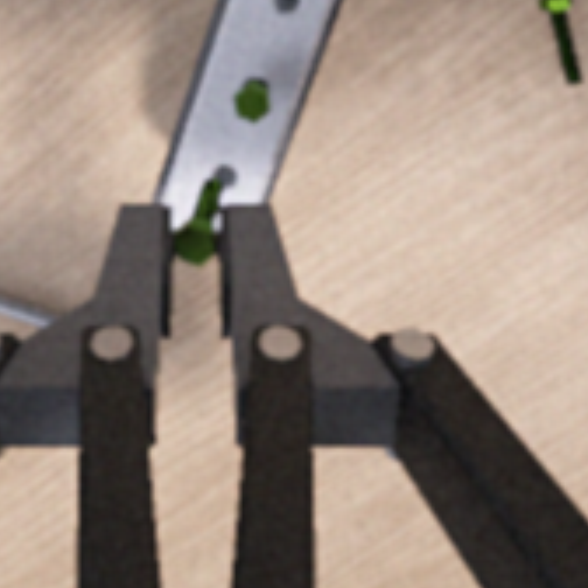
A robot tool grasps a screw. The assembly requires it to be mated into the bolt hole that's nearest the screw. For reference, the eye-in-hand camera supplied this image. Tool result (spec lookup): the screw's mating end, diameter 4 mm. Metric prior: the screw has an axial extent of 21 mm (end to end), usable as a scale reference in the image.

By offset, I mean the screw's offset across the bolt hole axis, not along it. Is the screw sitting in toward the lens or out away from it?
in

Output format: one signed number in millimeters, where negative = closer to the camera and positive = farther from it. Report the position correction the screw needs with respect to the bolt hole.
5.4

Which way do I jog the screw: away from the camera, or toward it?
away

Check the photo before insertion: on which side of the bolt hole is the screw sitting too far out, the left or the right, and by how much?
The left, 1.6 mm

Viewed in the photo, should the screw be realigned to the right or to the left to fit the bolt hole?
Right
